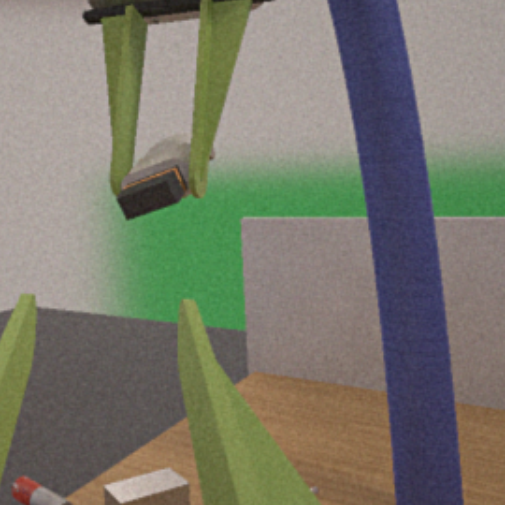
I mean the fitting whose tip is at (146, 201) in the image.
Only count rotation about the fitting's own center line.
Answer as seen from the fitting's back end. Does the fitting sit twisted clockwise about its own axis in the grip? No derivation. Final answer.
Yes

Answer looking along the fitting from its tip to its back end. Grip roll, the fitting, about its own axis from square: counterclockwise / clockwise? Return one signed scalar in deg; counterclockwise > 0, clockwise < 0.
17.7

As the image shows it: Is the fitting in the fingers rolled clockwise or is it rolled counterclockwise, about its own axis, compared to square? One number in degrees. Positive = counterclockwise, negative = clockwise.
17.7

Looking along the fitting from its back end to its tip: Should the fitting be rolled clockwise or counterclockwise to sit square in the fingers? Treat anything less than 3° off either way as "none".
Counterclockwise
